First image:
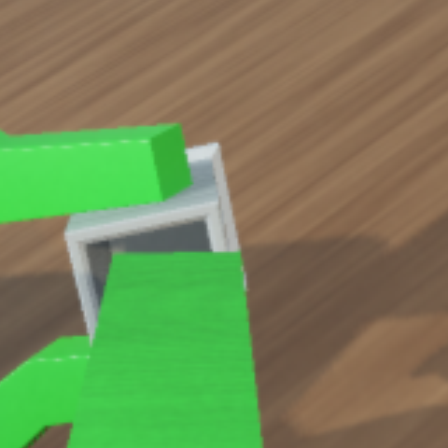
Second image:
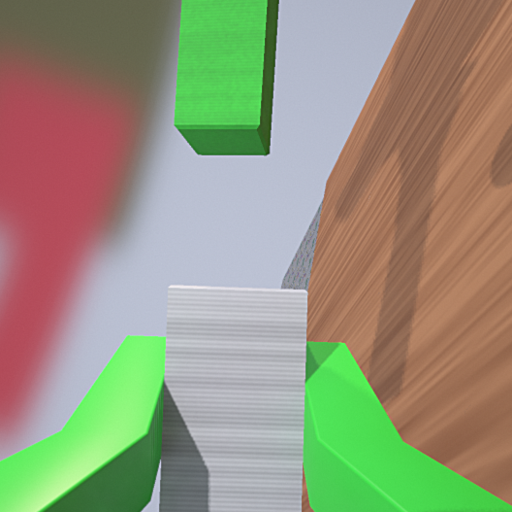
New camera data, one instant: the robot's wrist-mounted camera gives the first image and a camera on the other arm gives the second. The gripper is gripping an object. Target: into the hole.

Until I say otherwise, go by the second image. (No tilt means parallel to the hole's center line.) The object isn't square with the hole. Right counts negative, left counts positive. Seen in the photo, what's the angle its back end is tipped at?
-2°
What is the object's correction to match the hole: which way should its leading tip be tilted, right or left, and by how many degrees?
Right, 2 degrees
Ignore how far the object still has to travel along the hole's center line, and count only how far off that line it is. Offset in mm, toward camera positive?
-3 mm
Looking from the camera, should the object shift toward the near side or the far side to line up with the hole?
Near side
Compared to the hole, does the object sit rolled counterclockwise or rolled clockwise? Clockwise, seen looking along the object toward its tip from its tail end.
clockwise
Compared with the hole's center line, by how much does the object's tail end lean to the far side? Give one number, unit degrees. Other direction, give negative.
-1
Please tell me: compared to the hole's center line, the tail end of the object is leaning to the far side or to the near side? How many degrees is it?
1° to the near side
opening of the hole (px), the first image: (158, 293)
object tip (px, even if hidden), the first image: (178, 312)
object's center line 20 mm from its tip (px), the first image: (176, 368)
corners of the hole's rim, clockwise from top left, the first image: (84, 245), (206, 220), (230, 339), (111, 363)
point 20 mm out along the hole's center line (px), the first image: (156, 332)
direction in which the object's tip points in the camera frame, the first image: [0.00, -0.38, 0.93]
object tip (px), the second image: (224, 143)
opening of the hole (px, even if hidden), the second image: (237, 291)
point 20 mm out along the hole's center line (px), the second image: (242, 171)
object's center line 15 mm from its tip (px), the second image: (230, 57)
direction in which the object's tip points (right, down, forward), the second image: [-0.06, 1.00, -0.02]
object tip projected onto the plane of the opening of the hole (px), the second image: (219, 292)
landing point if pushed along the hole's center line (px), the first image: (178, 264)
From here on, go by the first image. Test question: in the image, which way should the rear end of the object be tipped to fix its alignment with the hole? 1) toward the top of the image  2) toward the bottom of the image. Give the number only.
1
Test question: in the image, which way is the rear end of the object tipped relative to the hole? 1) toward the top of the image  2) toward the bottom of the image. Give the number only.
2
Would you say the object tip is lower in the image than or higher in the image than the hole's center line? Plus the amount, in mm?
4 mm higher
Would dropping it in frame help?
Yes
